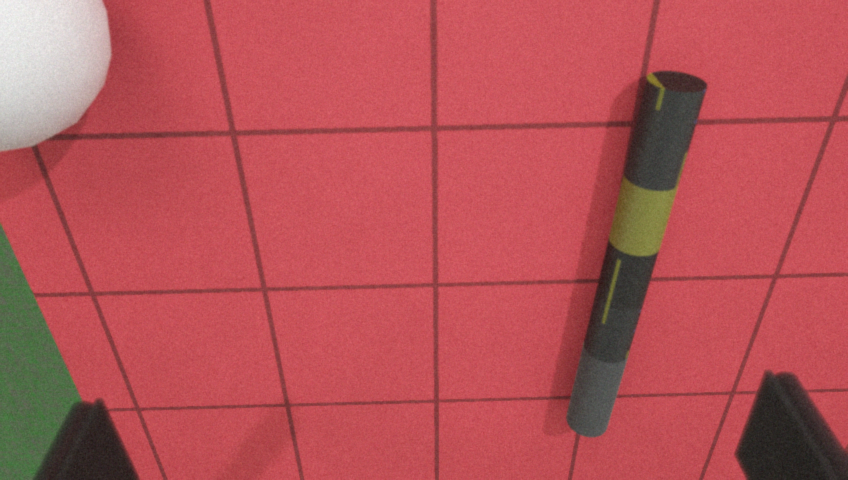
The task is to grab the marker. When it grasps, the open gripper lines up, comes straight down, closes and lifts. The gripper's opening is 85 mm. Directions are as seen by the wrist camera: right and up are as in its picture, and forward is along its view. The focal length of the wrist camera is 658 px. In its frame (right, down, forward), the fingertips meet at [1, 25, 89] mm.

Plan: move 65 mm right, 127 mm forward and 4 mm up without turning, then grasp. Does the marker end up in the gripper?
No.

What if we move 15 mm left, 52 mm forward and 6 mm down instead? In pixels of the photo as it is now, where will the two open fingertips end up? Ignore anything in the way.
[165, 395] and [559, 378]

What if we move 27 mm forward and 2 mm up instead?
[192, 380] and [672, 359]

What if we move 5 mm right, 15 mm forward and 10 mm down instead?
[195, 473] and [731, 450]
